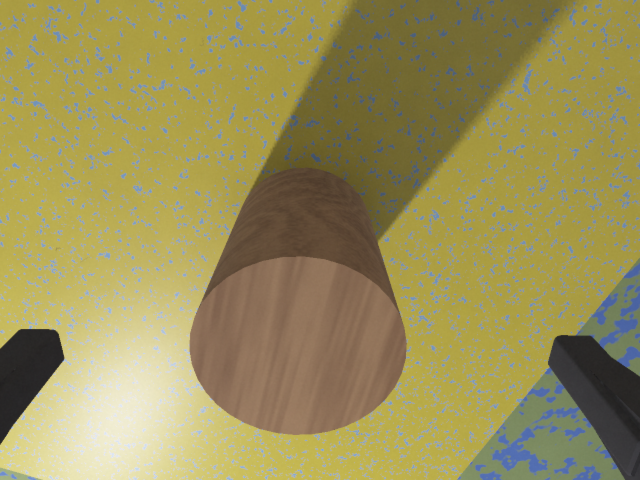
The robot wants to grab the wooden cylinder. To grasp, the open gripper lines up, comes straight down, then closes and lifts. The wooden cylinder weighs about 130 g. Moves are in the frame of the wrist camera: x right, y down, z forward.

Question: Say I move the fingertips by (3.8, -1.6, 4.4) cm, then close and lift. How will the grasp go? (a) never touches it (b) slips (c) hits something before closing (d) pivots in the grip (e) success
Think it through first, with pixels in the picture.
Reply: Open fingertips: (262, 262) and (600, 267)
Their height above the table: 5.2 cm
Way in: a finger hits the wooden cylinder at (218, 325).
Answer: c

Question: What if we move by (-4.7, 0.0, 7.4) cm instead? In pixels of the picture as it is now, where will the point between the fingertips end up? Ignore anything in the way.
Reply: (191, 301)

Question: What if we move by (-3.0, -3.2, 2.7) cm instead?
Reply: (202, 211)

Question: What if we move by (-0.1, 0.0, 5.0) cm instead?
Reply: (309, 311)

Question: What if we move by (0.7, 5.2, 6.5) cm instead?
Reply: (332, 449)

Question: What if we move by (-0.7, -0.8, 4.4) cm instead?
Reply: (291, 290)

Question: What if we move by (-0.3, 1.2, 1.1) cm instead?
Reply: (296, 388)

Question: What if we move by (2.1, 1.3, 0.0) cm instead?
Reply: (405, 405)
